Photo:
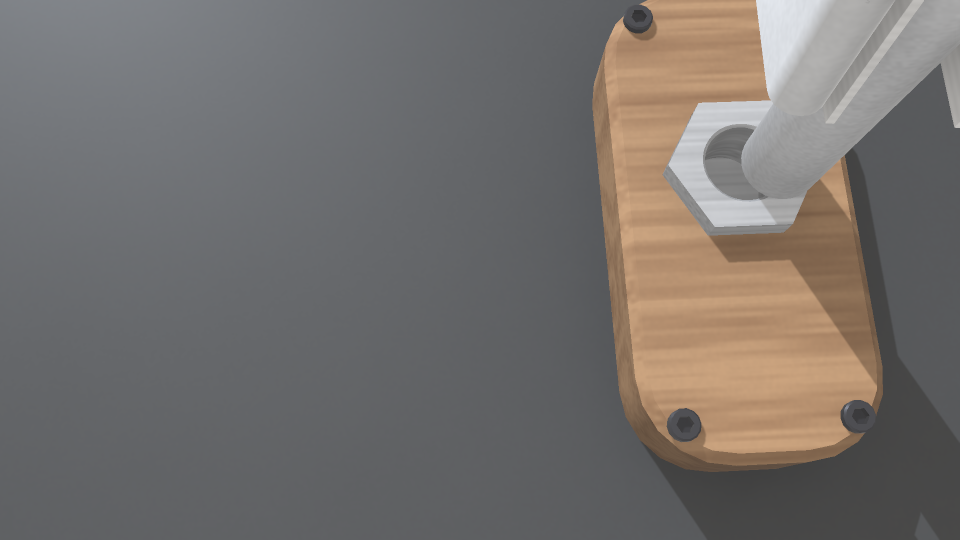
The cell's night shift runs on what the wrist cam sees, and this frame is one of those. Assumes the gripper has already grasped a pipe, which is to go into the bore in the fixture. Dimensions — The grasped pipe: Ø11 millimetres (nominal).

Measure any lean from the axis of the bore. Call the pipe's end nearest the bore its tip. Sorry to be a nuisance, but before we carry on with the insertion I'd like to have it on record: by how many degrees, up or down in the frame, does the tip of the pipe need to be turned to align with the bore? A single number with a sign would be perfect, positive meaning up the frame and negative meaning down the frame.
-4°
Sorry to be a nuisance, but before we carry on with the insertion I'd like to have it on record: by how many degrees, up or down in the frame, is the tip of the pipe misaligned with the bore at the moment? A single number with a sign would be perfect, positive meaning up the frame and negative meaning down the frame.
+4°
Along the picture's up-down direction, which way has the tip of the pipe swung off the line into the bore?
Upward
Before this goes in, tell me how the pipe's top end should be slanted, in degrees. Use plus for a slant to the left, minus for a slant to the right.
-4°
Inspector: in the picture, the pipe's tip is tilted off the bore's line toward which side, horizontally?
Right
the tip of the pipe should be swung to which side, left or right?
left
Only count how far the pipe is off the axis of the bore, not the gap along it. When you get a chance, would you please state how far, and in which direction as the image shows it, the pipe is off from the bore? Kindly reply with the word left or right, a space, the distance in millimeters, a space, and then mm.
right 5 mm
